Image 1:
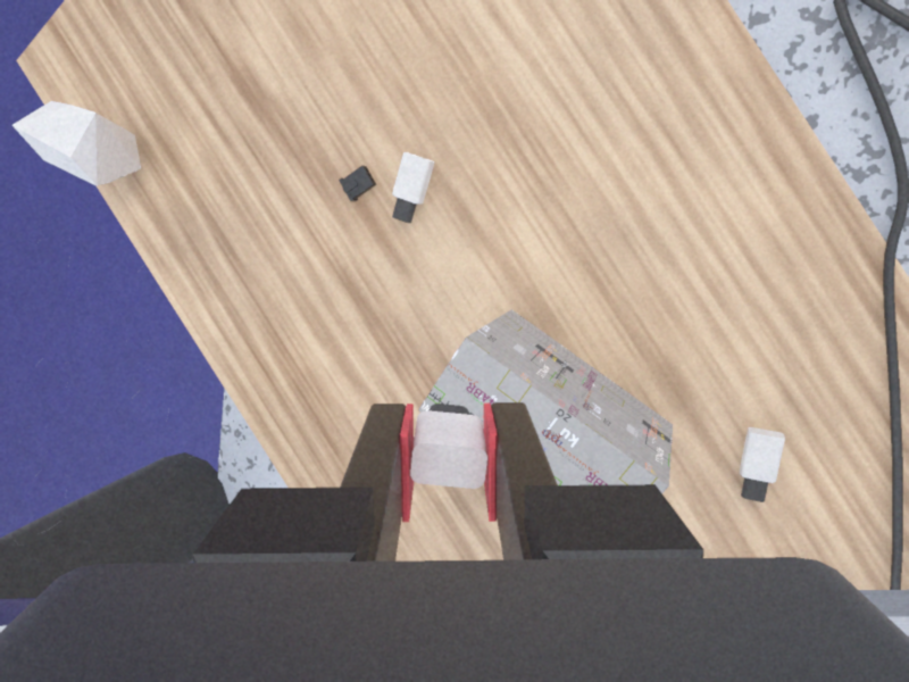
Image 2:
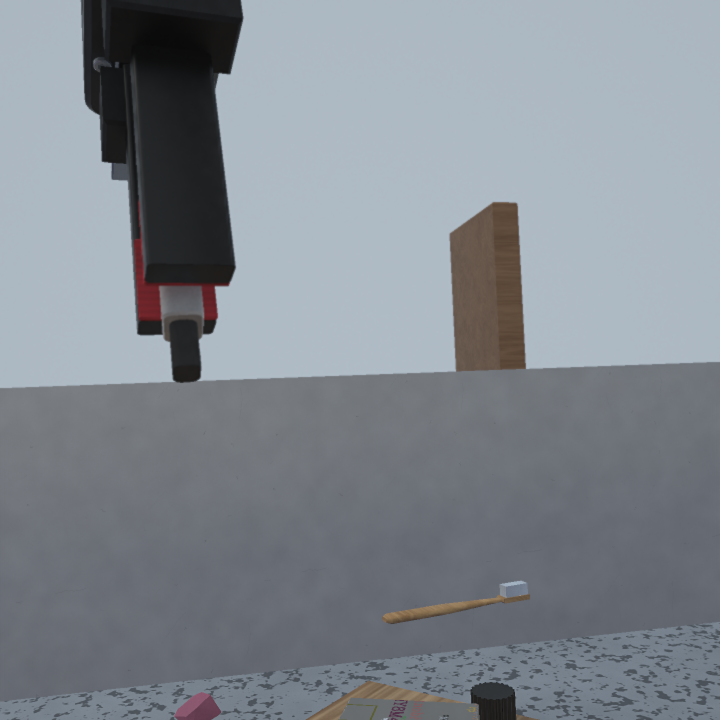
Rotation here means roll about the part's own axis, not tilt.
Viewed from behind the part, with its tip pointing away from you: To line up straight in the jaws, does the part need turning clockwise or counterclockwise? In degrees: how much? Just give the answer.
counterclockwise, 6°
